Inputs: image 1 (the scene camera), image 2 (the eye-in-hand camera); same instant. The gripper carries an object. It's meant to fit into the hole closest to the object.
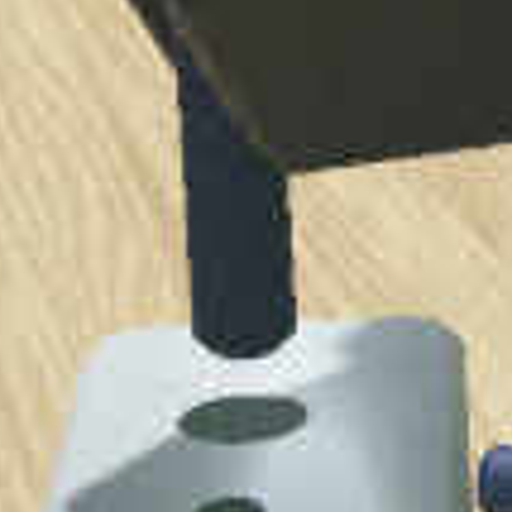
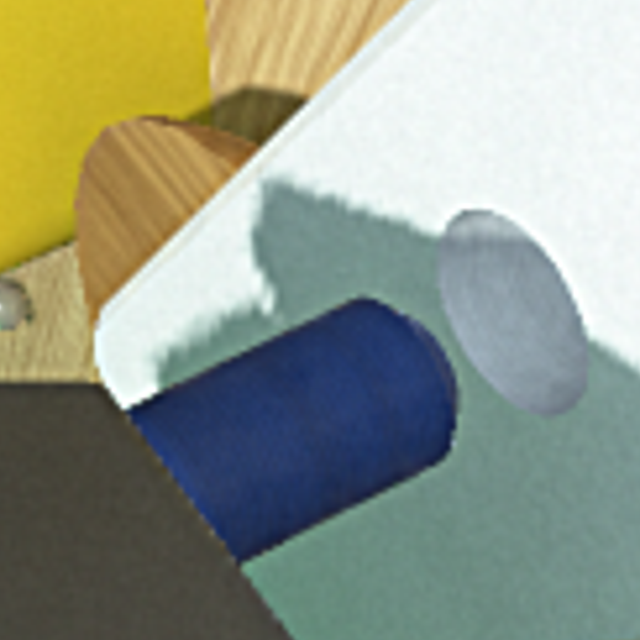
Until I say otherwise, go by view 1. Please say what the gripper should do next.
It's lined up and straight, so slide it straight in.
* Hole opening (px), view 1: (243, 418)
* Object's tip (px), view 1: (245, 348)
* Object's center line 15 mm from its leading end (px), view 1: (235, 181)
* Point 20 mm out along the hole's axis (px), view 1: (230, 197)
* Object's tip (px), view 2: (419, 369)
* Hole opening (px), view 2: (509, 313)
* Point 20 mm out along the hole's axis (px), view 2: (171, 480)
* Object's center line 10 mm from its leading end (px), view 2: (248, 453)
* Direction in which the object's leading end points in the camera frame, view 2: [0.88, -0.42, 0.22]
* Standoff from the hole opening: 6.2 mm
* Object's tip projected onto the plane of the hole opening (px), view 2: (520, 319)
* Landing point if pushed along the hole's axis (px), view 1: (250, 415)
